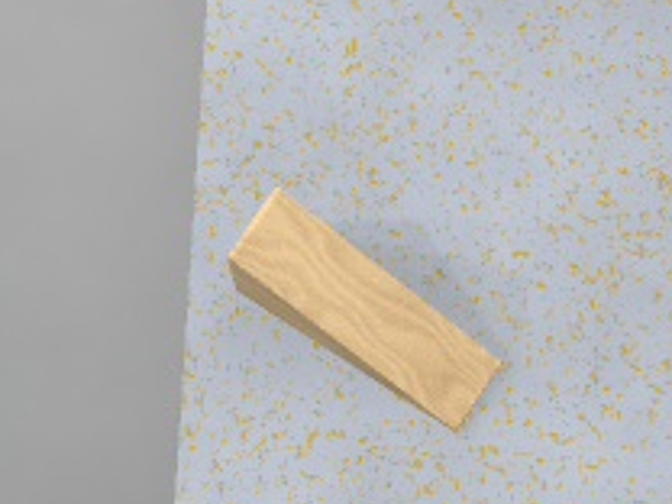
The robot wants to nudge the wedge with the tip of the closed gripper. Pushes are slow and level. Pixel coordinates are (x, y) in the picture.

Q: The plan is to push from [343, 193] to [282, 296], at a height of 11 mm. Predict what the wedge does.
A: It slides, and turns counterclockwise by about 30° (seen from above).

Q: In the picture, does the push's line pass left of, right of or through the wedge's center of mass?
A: Left of it

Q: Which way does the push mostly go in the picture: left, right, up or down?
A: down
